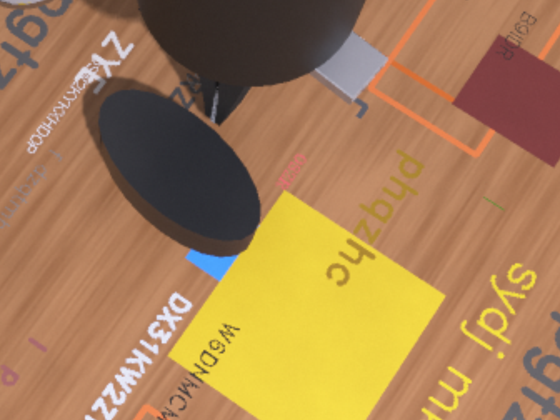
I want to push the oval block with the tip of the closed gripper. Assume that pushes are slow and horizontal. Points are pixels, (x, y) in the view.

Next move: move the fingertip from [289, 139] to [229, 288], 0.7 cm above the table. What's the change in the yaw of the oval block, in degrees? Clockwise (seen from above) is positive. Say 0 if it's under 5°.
23
